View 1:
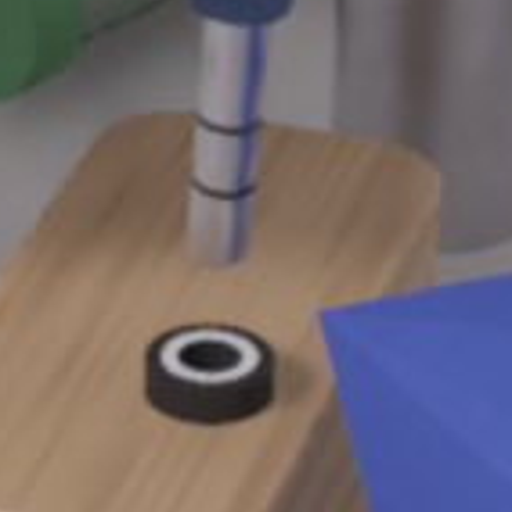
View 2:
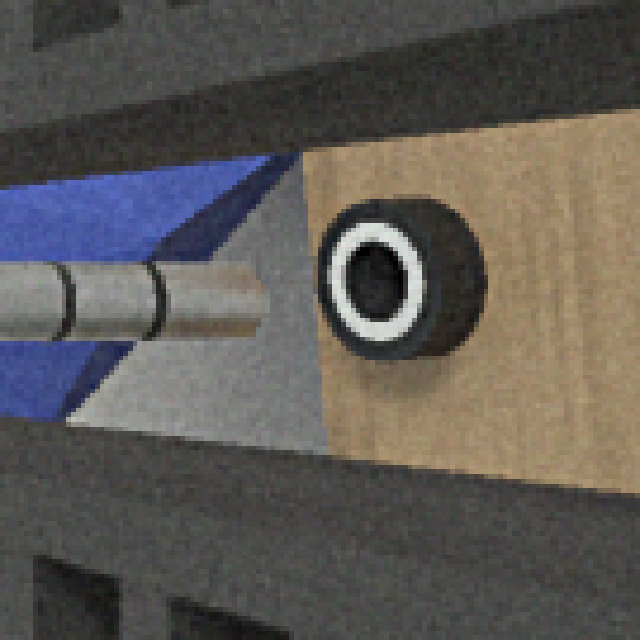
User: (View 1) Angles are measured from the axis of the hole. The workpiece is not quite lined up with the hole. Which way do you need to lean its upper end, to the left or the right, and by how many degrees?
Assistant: To the left, 3°
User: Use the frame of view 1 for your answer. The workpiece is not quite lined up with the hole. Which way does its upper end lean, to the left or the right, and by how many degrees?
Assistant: To the right, 3°
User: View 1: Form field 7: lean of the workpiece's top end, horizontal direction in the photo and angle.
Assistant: Right, 3°
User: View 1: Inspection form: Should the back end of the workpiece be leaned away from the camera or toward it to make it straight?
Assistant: The back end should be leaned 6° away from the camera.
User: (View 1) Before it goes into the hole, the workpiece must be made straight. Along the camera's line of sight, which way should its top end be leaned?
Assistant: Away from the camera
